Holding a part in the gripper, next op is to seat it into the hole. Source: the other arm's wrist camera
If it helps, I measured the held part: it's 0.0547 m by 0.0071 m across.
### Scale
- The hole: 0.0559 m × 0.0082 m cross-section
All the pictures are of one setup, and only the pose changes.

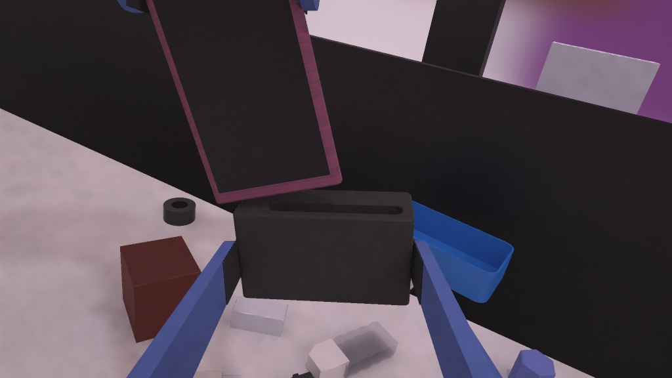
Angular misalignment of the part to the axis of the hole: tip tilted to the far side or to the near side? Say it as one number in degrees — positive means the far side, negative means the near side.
-3
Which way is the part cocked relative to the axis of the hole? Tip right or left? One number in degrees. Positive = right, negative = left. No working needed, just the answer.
11
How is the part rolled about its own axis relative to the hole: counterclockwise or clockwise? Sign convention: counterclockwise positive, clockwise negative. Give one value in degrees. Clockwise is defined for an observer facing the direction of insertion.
0
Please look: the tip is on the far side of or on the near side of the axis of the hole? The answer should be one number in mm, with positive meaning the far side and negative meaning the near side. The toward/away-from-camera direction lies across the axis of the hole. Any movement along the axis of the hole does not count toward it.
5.0
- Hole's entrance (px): (335, 207)

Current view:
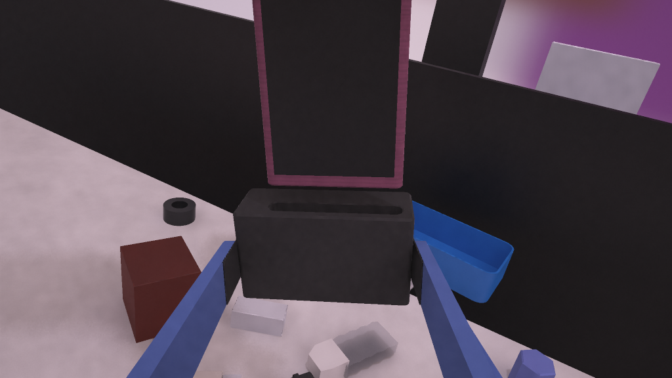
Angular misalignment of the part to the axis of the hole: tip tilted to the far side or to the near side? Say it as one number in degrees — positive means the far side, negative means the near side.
0
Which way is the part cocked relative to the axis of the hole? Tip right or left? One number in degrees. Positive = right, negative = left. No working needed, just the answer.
0
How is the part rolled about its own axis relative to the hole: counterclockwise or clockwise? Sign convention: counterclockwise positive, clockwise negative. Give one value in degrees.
0
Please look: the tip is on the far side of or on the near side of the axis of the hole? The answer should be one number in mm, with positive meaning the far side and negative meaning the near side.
0.0
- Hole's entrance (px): (335, 207)

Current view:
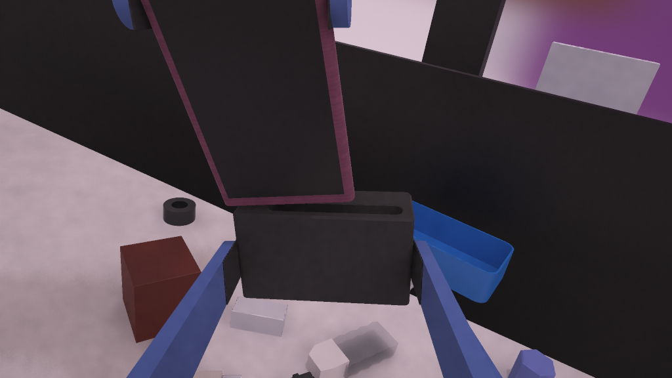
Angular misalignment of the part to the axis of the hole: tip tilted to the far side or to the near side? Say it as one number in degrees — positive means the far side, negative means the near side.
18
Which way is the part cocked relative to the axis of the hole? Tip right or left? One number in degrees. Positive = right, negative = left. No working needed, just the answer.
7
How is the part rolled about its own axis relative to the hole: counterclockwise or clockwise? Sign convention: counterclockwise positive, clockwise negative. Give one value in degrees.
0
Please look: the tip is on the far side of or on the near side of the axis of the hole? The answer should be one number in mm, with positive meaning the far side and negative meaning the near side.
2.0
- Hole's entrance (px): (335, 207)
